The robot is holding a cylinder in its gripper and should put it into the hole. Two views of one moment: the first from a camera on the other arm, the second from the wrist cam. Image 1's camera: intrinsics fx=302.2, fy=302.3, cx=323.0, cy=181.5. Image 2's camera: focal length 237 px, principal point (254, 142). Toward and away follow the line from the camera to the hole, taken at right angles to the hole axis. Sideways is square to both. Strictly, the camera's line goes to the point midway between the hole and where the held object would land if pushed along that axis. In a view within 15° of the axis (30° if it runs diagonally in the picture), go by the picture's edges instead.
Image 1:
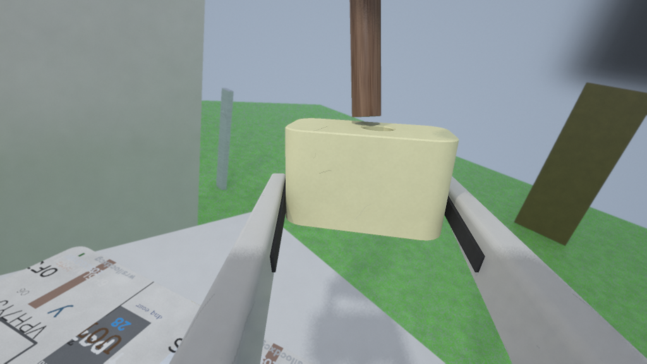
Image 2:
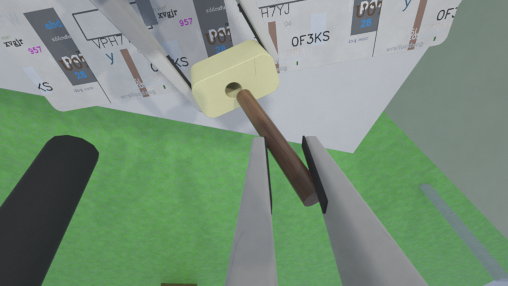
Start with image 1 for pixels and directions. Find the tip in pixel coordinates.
(366, 116)
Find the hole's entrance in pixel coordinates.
(378, 127)
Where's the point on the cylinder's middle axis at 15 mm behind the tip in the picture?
(365, 55)
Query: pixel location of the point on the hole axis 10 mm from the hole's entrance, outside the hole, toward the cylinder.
(382, 86)
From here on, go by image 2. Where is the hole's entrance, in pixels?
(233, 90)
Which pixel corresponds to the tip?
(243, 96)
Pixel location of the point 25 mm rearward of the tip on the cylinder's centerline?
(265, 128)
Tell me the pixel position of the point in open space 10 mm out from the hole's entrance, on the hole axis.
(237, 100)
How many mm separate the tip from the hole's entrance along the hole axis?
2 mm
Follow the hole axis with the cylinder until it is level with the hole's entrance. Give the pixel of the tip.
(242, 94)
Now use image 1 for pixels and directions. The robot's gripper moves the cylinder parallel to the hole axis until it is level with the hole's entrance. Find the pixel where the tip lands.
(365, 124)
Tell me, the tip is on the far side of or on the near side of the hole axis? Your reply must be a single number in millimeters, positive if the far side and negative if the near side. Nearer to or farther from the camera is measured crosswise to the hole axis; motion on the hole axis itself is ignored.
4
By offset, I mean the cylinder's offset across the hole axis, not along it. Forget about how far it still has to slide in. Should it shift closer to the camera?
Yes
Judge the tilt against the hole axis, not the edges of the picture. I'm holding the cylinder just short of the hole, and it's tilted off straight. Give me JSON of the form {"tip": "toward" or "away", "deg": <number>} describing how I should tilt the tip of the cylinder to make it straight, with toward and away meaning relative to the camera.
{"tip": "away", "deg": 9}
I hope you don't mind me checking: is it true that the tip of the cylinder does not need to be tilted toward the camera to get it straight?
Yes
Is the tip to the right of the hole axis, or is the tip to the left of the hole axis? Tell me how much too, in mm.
3 mm left
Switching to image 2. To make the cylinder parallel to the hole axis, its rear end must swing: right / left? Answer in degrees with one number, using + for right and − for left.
-6
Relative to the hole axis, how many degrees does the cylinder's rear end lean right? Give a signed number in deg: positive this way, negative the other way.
6
